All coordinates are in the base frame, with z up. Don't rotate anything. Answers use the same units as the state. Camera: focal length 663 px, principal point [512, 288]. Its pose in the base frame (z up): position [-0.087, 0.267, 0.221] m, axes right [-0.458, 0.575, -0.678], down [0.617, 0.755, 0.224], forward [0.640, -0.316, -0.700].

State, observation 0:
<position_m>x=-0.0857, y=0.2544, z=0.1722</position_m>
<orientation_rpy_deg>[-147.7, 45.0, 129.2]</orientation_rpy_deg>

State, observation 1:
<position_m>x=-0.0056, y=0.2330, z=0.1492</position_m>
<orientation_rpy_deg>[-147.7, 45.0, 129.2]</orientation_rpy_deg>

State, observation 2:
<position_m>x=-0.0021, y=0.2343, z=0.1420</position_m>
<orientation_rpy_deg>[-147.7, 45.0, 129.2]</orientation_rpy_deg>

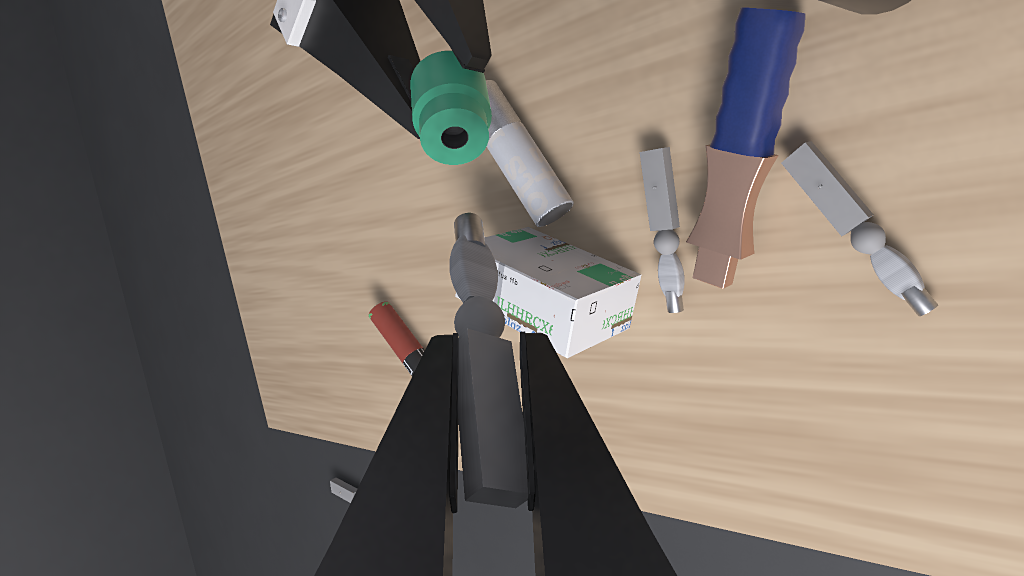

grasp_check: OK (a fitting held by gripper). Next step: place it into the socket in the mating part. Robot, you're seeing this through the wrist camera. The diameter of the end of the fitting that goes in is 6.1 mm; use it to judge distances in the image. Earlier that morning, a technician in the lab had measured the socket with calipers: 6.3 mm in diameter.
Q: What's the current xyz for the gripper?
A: x=-0.0021, y=0.2343, z=0.1420
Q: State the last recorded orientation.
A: [-147.7, 45.0, 129.2]
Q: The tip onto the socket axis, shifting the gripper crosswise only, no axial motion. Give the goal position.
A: x=-0.0026, y=0.2338, z=0.1428
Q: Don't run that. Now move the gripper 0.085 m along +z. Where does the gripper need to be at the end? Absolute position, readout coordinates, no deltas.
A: x=-0.0021, y=0.2343, z=0.2270
